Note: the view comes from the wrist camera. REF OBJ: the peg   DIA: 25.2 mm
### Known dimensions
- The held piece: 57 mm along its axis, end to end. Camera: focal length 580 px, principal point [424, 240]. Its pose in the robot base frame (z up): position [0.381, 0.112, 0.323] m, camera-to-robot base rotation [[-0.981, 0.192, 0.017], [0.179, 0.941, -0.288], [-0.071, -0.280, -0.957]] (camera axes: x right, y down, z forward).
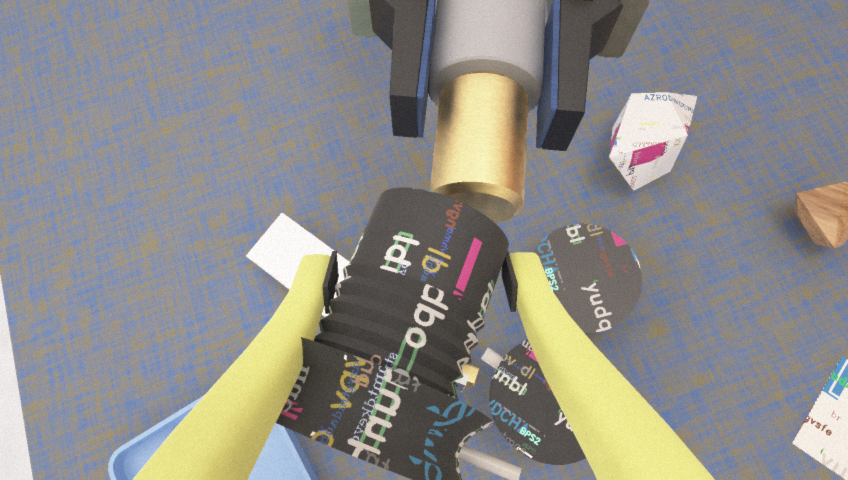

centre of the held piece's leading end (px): [442, 223]
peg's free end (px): [475, 209]
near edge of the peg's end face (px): [477, 192]
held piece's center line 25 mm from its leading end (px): [406, 314]
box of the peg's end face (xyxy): [436, 192, 515, 224]
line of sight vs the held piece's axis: 68.9 deg
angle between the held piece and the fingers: 47.1 deg
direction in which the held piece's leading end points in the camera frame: [0.36, -0.87, 0.32]
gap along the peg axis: 7.3 mm
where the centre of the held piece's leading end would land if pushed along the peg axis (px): [445, 197]
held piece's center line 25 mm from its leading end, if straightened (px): [433, 321]
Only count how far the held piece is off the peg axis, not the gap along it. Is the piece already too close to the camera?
Yes
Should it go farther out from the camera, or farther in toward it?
Farther out from the camera, 6.0 mm.
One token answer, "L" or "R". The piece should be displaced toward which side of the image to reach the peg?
R
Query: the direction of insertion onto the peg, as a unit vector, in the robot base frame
[-0.27, -0.96, -0.07]
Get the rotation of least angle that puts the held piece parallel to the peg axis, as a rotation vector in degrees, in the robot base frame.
[-2, -1, 15]
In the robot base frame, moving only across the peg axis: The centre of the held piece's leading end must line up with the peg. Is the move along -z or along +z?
-z
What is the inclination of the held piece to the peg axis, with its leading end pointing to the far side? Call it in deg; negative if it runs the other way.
0.9
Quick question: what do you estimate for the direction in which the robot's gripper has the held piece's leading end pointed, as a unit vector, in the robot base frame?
[-0.52, -0.85, -0.09]
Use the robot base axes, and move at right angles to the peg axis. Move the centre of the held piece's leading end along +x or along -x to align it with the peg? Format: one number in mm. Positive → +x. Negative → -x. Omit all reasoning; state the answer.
-7.4
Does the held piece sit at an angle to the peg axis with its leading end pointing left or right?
right
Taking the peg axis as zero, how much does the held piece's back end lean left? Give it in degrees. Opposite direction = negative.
15.3
